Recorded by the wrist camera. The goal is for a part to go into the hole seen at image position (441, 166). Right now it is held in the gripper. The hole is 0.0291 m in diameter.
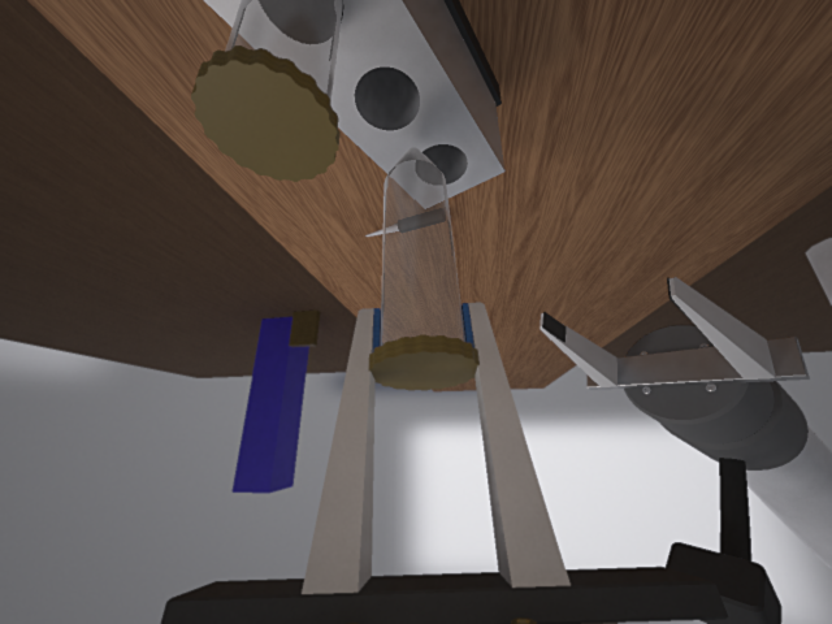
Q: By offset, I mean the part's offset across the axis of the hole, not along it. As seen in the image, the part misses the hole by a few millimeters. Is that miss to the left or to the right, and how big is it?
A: To the left, 14 mm

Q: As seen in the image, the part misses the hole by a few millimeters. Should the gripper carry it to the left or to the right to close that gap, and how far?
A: To the right, 14 mm

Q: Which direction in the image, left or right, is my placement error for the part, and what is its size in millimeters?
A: Left, 14 mm

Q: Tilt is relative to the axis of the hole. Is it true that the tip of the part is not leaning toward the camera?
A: Yes

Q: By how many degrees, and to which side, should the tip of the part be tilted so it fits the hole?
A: 2° to the right

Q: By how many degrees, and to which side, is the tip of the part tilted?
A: 2° to the left

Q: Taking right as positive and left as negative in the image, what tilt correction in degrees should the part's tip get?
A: 2°

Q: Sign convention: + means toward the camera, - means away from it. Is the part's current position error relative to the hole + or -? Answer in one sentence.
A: The error is +.
